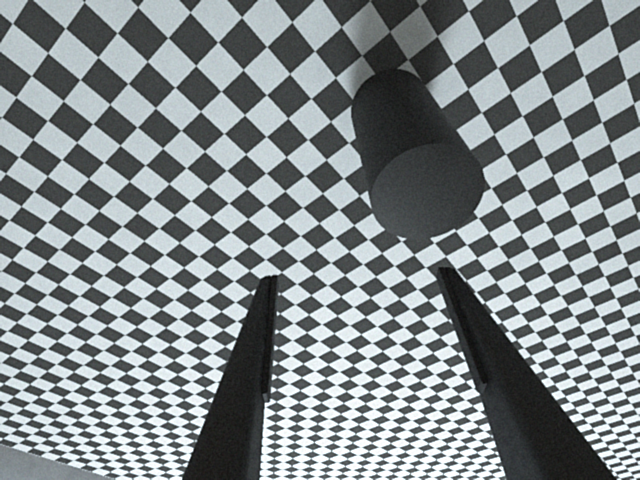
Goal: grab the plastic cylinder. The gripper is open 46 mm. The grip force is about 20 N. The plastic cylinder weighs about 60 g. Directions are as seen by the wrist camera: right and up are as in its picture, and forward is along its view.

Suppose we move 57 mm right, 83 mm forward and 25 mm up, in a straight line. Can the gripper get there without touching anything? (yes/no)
yes

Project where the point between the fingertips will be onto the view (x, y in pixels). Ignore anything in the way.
[455, 210]

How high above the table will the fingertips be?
12 mm
